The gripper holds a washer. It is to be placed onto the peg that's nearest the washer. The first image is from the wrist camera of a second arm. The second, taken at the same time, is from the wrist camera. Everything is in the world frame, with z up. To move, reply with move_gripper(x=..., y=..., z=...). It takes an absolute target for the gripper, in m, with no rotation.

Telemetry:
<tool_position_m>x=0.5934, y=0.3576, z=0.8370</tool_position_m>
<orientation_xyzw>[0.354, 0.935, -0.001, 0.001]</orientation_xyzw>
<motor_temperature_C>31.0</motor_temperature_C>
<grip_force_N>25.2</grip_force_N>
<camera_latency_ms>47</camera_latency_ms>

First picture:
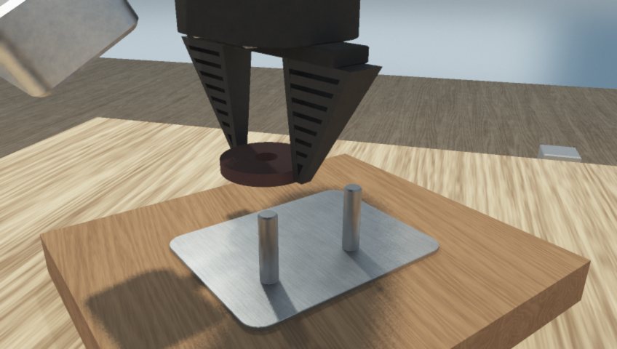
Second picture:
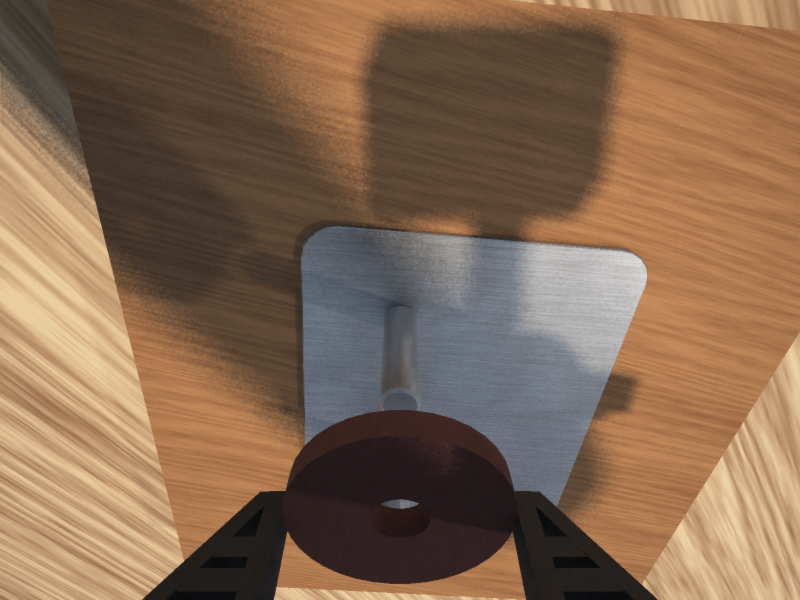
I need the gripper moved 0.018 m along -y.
move_gripper(x=0.5934, y=0.3396, z=0.8370)
